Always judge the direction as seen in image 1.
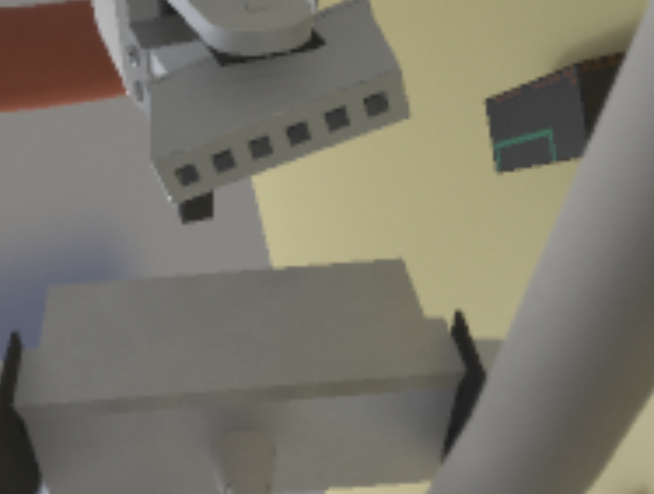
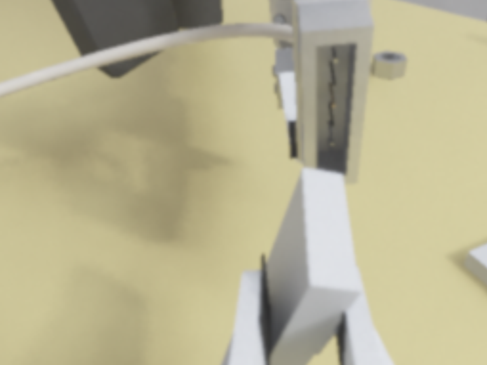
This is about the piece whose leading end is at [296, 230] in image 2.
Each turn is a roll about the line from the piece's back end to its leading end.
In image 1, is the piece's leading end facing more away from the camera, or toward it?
toward

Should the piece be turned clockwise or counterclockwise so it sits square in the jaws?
clockwise

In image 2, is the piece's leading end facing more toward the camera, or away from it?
away

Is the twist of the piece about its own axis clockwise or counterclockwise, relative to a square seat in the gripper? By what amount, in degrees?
17.7 degrees counterclockwise
